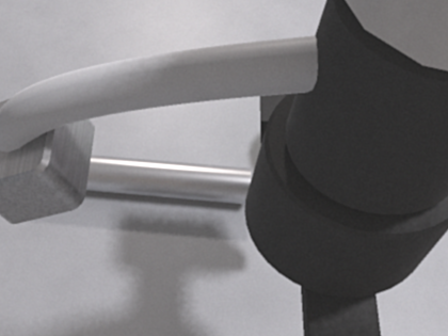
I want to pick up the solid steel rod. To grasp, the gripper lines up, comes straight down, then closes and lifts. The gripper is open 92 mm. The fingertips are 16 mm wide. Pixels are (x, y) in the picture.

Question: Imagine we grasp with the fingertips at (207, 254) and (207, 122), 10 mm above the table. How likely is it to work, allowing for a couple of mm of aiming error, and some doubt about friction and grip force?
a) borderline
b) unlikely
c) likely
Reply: a
